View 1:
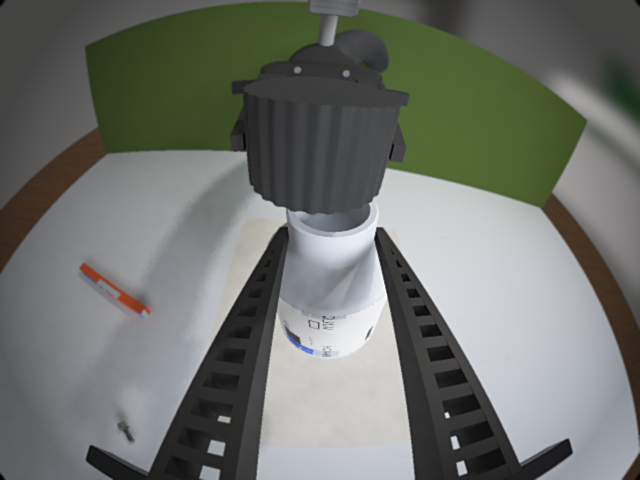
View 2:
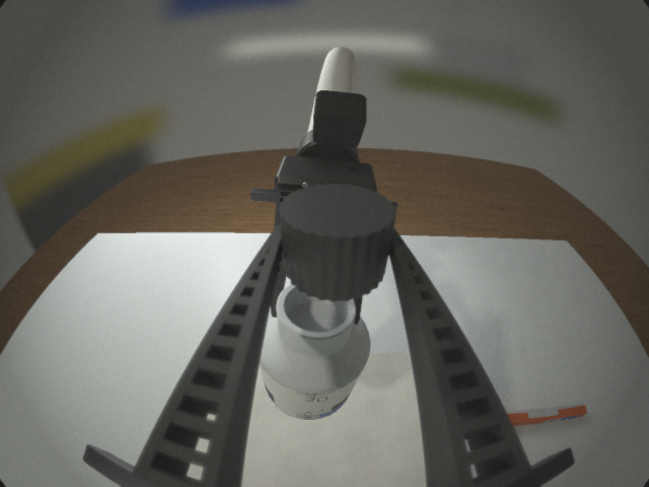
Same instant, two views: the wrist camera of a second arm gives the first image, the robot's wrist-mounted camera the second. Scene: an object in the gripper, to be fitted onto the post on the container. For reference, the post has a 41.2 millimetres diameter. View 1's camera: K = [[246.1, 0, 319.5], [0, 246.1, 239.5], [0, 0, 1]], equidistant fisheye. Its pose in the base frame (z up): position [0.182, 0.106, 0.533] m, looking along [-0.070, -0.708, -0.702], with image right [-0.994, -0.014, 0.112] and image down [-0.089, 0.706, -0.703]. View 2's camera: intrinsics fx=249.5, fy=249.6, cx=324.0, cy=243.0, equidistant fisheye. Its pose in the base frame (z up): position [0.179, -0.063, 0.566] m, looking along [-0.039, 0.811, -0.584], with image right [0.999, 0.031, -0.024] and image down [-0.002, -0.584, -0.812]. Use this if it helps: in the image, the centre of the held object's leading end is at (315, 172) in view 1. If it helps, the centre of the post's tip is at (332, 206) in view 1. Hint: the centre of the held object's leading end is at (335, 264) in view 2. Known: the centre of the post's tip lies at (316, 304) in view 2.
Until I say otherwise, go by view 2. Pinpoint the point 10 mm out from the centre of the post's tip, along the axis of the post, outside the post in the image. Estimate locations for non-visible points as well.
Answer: (318, 291)

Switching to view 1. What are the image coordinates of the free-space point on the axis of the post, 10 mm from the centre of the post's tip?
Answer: (333, 187)

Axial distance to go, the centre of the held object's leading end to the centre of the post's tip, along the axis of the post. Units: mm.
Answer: 21.5 mm

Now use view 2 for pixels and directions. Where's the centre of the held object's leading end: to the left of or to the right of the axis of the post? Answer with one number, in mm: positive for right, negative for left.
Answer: 6.3

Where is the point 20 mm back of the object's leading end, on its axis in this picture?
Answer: (336, 228)

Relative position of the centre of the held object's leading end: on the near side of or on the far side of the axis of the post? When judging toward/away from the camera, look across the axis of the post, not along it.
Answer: Far side

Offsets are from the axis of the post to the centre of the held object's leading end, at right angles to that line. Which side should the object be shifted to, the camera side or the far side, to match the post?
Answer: The camera side, 8.7 mm.

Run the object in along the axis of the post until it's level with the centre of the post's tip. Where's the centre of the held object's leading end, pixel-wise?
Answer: (330, 294)

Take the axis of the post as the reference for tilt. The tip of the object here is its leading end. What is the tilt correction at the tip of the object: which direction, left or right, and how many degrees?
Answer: Left, 5°

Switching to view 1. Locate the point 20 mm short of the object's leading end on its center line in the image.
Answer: (320, 120)

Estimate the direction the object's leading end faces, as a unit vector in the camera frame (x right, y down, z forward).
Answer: [-0.08, 0.70, 0.71]

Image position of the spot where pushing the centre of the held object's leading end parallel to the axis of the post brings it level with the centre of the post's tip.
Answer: (316, 217)

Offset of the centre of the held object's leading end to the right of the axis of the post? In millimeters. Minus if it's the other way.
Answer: -6.8

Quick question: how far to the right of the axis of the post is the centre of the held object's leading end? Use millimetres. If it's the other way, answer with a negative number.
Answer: -6.8
